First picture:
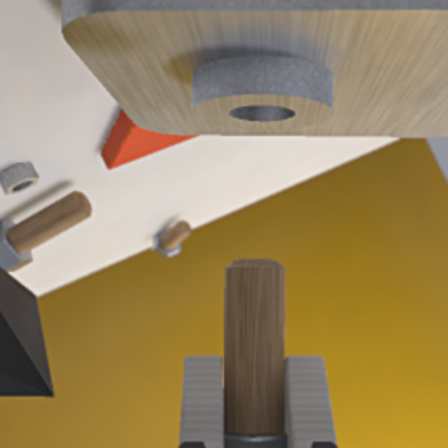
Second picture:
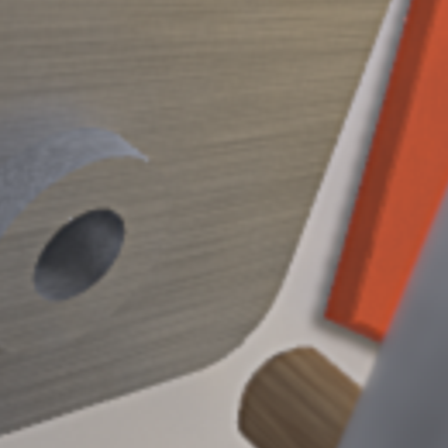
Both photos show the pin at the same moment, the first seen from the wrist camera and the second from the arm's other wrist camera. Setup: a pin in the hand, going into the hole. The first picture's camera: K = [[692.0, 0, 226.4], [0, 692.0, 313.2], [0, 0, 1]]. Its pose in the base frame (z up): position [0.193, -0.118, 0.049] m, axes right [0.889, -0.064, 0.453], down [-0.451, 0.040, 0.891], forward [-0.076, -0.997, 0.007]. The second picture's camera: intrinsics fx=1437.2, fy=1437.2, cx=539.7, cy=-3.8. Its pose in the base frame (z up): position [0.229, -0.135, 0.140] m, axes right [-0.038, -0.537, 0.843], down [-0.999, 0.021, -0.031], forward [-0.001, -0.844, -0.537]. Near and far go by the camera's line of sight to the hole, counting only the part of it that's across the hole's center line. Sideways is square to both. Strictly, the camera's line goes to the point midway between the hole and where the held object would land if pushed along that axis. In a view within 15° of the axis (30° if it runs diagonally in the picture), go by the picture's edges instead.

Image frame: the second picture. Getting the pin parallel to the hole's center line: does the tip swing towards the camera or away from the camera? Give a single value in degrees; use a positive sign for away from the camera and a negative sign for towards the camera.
-3.1
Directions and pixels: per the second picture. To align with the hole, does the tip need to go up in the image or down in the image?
Down
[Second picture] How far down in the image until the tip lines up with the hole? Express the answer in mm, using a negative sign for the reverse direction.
3
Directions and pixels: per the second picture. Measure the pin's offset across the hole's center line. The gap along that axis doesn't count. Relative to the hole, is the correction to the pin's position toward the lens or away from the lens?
Toward the lens
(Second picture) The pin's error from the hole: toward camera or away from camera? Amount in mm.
Away from camera, 4 mm.
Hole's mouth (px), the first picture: (262, 113)
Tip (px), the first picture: (255, 260)
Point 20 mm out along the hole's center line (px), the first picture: (259, 237)
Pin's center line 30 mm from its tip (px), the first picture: (253, 436)
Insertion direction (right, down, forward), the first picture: [0.02, -1.00, -0.04]
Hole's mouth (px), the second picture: (80, 255)
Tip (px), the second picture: (270, 383)
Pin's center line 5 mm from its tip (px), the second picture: (304, 414)
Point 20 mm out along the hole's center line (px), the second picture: (210, 368)
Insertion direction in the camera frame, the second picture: [-0.76, -0.45, 0.47]
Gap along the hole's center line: 24 mm
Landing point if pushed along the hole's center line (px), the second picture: (117, 252)
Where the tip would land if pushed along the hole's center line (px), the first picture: (258, 121)
